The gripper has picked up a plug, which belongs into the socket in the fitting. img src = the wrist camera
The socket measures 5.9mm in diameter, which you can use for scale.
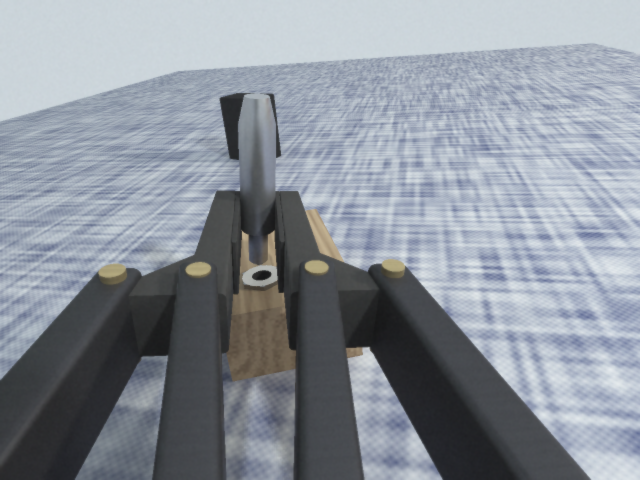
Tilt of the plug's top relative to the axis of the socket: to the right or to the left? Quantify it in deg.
right, 7.2°
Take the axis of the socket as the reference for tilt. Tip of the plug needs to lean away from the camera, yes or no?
No
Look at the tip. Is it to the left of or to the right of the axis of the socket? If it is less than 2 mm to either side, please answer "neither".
neither
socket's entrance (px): (261, 275)
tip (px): (258, 261)
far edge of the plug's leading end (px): (257, 257)
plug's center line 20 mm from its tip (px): (257, 198)
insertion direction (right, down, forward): [0.08, 0.89, 0.45]
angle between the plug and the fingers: 90.0°
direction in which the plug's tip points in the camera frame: [-0.05, 0.88, 0.48]
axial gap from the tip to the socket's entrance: 5.4 mm
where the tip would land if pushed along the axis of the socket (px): (260, 276)
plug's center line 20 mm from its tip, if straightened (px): (248, 197)
